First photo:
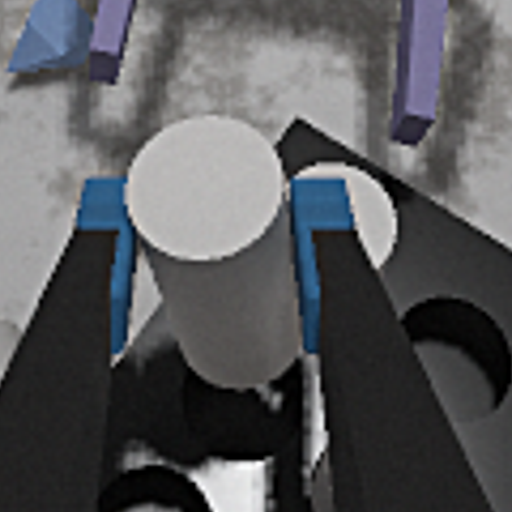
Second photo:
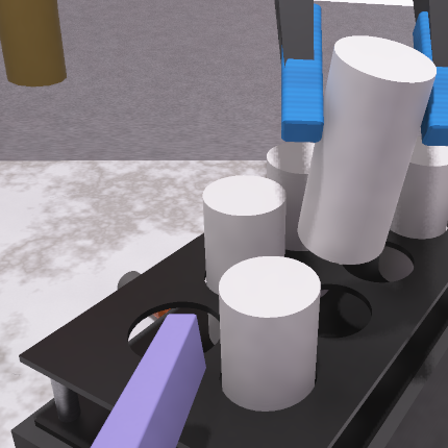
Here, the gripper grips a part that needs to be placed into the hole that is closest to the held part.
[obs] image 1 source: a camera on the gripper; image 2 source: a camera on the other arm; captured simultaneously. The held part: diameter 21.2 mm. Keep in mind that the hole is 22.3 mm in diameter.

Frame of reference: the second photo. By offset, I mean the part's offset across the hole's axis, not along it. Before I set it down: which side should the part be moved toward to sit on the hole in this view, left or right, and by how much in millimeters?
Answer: Left, 1.2 millimeters

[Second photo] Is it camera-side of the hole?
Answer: Yes.

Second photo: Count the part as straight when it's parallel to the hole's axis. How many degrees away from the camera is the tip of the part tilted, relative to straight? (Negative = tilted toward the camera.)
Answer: 5°

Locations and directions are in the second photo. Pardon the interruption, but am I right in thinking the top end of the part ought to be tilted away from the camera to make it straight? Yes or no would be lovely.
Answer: Yes

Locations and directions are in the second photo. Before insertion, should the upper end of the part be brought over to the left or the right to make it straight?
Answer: left

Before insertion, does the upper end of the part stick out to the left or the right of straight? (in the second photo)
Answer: right

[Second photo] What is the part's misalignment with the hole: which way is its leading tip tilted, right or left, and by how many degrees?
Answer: Left, 8 degrees
